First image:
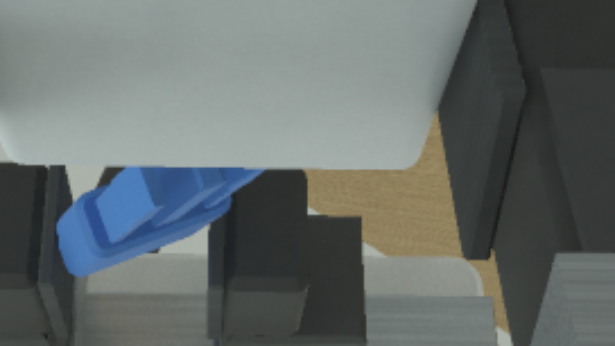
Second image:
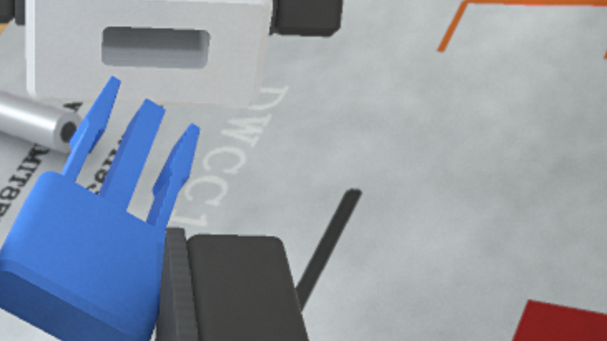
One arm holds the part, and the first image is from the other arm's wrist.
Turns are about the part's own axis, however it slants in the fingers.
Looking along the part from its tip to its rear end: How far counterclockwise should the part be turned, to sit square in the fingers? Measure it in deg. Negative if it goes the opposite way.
-23

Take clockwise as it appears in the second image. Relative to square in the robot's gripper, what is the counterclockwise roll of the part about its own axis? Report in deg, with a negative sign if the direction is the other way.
-23
